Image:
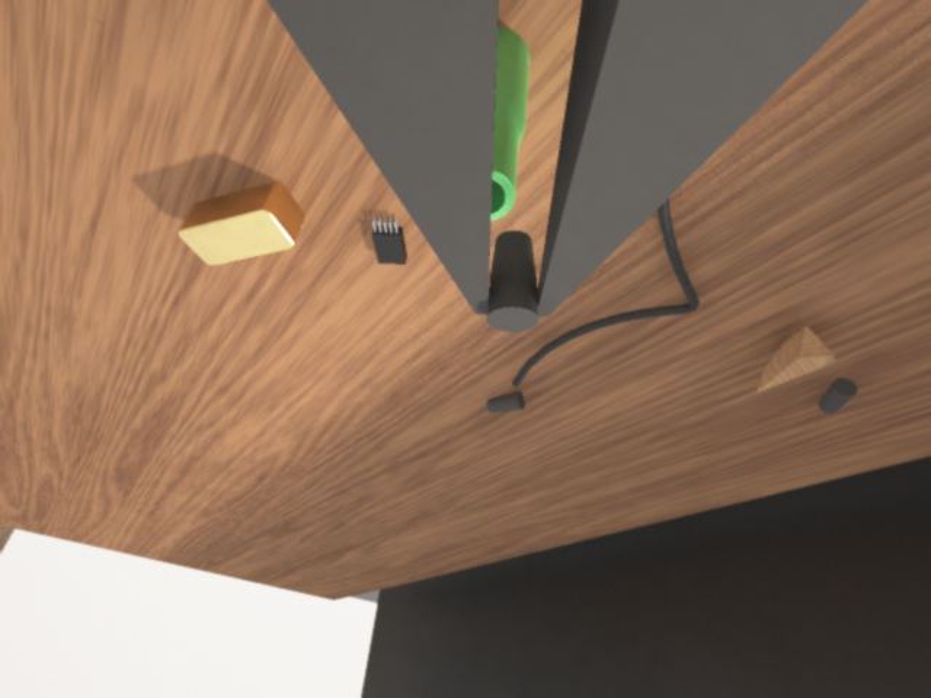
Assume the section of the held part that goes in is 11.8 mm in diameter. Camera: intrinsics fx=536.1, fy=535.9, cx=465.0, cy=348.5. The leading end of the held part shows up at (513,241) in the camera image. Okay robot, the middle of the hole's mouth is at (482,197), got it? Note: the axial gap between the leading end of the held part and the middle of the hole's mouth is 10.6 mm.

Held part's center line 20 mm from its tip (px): (512,307)
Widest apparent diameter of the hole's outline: 46 px
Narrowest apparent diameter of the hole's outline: 37 px
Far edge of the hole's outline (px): (481,215)
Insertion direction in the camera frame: [0.10, -0.81, 0.58]
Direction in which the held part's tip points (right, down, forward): [0.05, -0.90, 0.43]
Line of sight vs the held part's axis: 53 degrees
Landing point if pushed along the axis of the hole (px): (515,215)
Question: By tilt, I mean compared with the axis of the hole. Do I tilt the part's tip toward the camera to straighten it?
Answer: No.
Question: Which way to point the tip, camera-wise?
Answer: Away from the camera.
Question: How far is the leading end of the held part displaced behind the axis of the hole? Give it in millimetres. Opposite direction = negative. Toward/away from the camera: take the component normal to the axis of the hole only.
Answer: 5
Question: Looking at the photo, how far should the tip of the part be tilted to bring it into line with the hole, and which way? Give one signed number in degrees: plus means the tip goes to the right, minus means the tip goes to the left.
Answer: 3°
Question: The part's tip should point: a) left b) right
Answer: b
